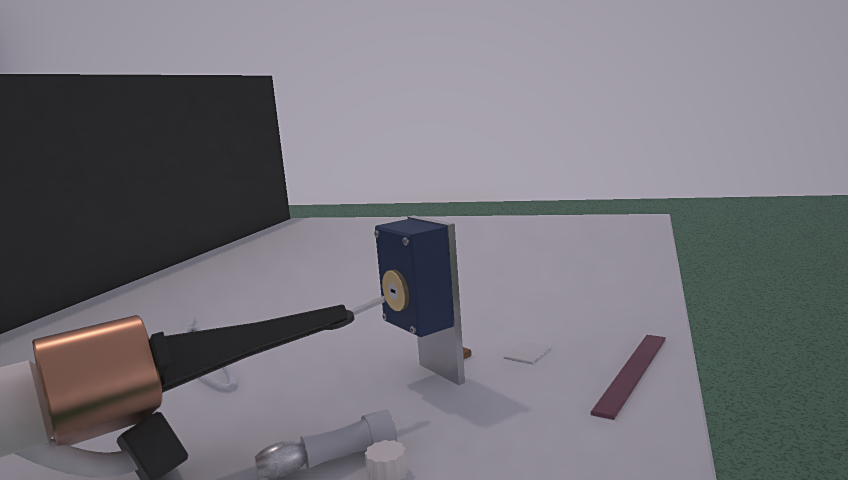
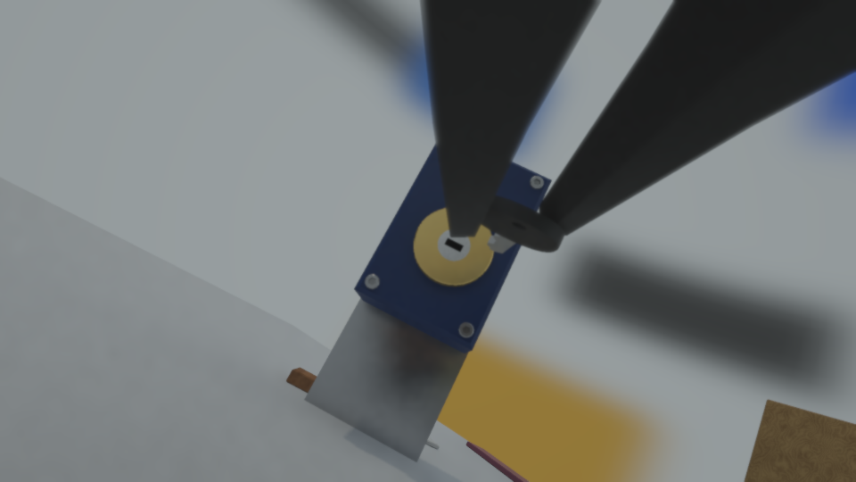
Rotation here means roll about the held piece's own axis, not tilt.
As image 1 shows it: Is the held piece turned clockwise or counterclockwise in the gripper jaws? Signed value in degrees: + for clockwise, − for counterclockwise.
+27.6
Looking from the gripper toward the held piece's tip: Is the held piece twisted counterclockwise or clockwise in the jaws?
Clockwise
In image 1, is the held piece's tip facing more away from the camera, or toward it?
Away
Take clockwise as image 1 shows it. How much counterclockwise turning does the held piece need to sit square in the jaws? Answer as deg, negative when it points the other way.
+27.6
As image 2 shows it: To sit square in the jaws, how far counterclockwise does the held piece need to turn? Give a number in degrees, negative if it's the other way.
+27.6
